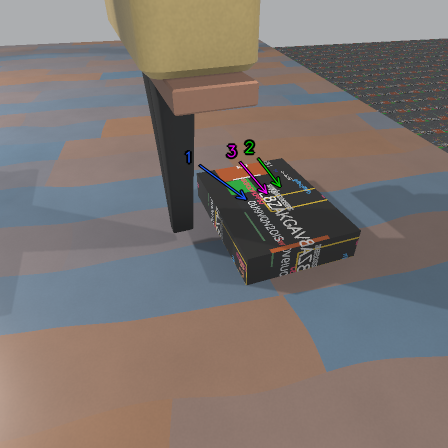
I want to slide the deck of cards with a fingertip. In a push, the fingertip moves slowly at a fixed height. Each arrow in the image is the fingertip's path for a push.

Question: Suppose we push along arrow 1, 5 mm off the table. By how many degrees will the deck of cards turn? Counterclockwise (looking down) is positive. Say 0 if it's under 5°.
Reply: 0

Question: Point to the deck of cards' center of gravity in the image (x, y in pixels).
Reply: (267, 210)
